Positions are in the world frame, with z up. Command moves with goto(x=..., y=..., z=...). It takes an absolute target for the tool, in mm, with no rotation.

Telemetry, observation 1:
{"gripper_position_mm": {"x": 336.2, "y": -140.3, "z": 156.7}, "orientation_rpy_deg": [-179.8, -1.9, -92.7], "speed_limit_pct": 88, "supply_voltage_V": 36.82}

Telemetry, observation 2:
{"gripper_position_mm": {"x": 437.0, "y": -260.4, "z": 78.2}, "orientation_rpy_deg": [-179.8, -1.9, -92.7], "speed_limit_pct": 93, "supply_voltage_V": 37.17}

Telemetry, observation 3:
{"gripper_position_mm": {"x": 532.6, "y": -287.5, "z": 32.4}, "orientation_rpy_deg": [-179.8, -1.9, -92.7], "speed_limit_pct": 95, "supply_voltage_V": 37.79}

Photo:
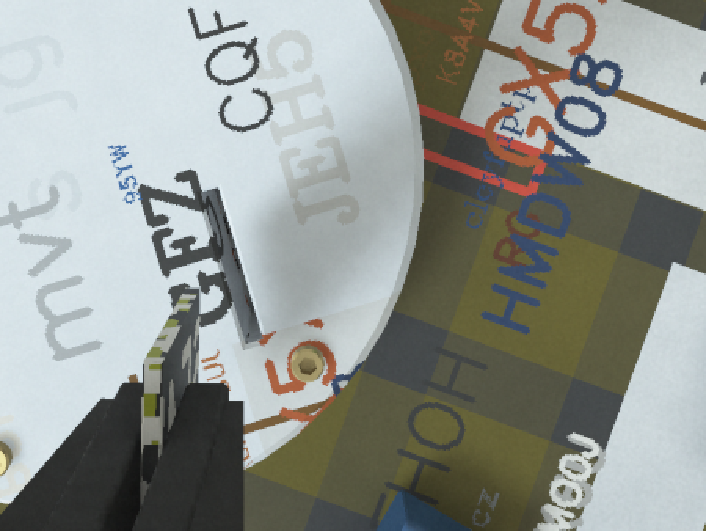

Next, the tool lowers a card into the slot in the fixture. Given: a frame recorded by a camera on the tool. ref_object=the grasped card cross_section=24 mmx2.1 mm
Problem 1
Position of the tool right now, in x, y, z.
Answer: {"x": 532.6, "y": -287.5, "z": 32.4}
